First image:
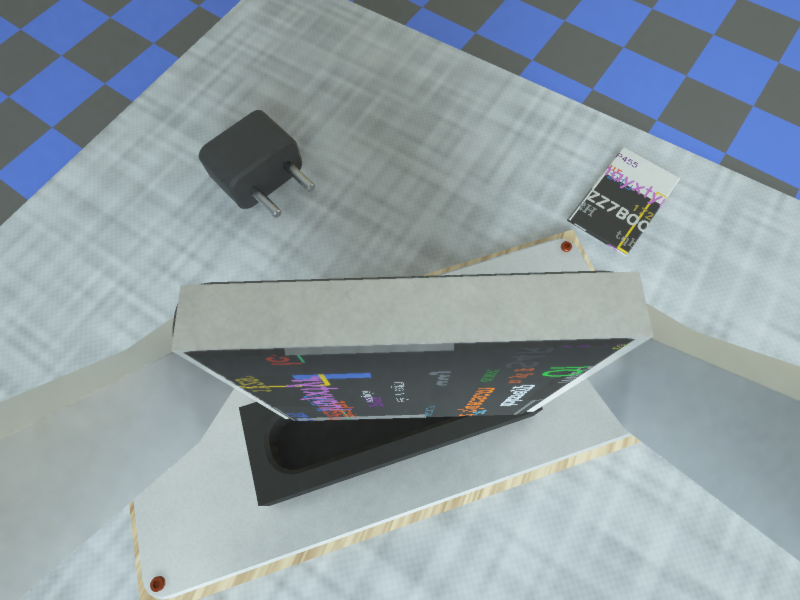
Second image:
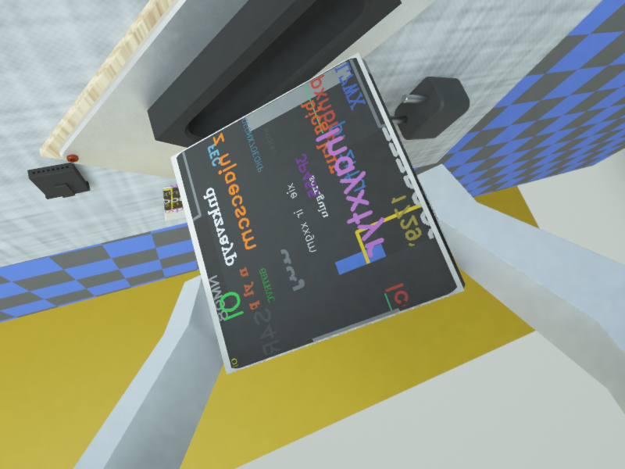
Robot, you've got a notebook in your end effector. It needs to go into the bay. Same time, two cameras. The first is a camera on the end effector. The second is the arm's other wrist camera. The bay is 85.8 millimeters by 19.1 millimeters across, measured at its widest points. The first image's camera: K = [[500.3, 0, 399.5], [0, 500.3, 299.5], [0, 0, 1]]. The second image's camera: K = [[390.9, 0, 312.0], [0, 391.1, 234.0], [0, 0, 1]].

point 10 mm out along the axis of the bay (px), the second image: (276, 99)
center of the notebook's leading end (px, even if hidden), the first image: (407, 396)
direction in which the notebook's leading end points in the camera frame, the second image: [-0.32, -0.91, 0.27]
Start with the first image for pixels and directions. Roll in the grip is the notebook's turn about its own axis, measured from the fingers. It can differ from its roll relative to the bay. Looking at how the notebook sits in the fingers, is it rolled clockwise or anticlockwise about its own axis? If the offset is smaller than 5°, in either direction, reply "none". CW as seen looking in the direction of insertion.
none
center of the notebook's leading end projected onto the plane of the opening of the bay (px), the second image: (255, 87)
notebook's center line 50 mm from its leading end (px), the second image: (308, 237)
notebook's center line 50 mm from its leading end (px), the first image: (407, 358)
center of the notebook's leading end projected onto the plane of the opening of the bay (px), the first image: (407, 404)
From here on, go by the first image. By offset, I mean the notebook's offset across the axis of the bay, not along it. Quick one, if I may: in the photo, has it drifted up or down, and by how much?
Up, 1 mm
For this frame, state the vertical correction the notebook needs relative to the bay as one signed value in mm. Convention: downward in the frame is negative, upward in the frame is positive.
-1 mm
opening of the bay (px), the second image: (268, 77)
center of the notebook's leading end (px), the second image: (266, 115)
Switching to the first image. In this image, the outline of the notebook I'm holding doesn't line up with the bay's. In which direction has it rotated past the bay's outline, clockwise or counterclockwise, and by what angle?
Clockwise, 16.4°.
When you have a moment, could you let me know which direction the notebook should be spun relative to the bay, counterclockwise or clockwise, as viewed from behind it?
Counterclockwise
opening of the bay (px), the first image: (389, 408)
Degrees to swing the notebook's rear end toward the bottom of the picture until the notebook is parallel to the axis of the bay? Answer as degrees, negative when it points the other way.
-1.3
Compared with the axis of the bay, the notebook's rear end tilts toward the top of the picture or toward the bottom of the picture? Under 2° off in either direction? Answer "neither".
neither
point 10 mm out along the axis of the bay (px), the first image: (388, 402)
